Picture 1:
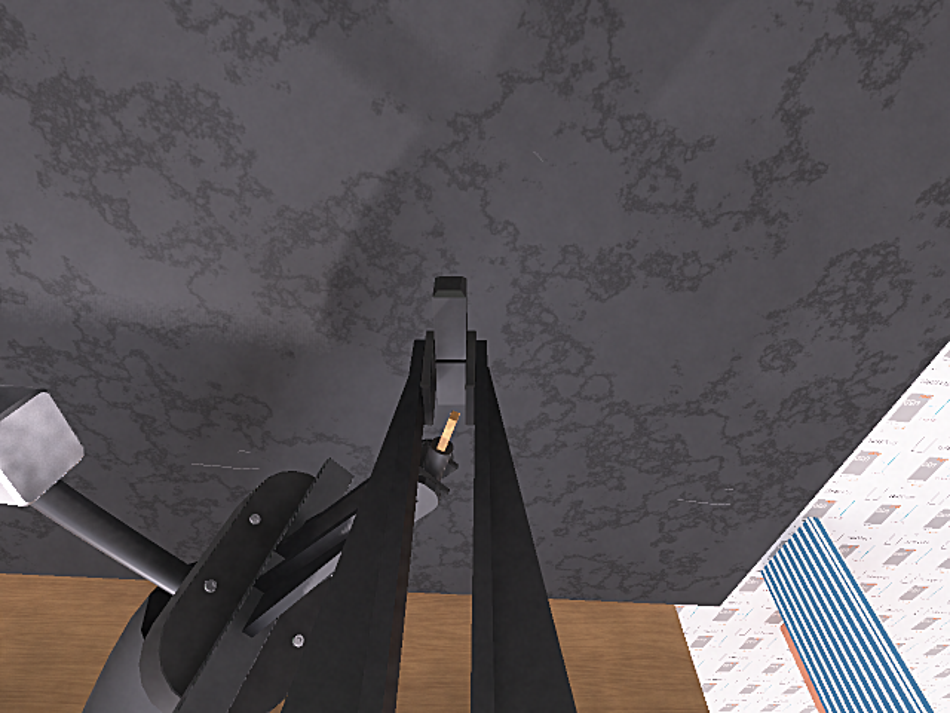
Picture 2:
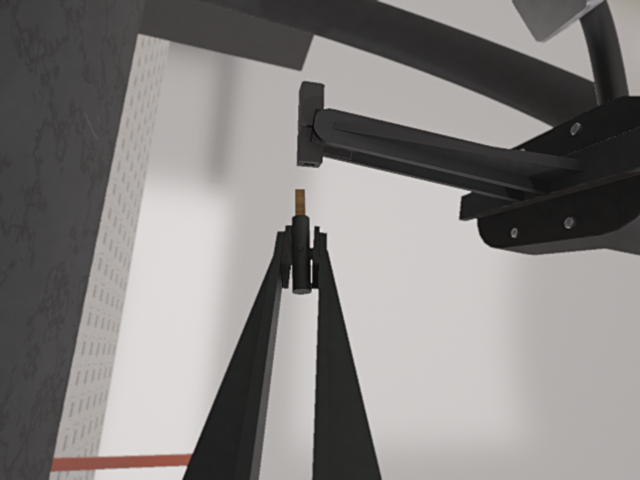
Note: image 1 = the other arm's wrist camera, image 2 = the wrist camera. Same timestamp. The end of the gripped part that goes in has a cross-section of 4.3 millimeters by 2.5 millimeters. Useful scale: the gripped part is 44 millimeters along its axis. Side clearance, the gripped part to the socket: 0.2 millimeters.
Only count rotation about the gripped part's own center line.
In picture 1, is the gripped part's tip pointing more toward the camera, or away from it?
Toward

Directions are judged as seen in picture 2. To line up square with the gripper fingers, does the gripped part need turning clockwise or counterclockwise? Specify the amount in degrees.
Clockwise, 1°
